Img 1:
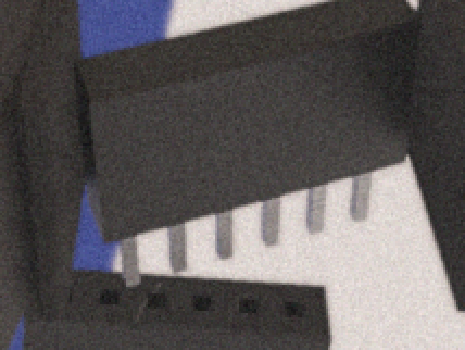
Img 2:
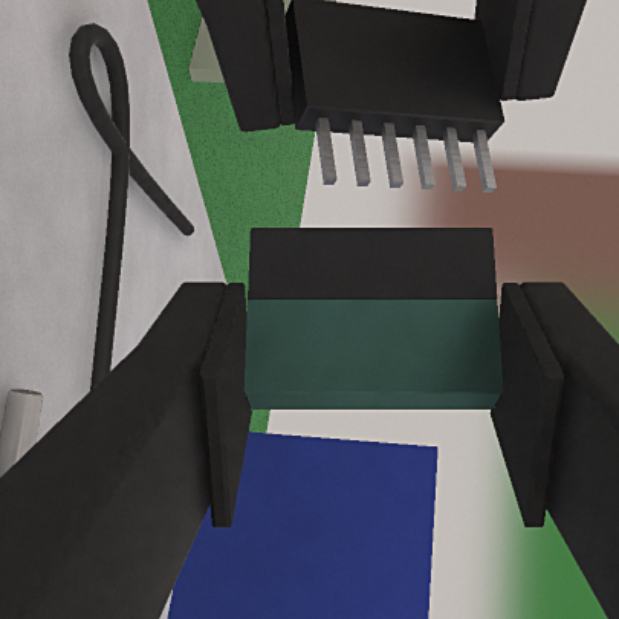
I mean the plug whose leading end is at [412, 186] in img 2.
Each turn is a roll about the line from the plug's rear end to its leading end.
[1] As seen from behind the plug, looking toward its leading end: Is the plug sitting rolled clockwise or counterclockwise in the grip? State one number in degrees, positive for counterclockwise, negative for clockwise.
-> 19
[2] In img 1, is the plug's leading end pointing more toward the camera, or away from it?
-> away
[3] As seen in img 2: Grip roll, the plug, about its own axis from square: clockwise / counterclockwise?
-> clockwise
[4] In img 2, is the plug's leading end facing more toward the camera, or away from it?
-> toward
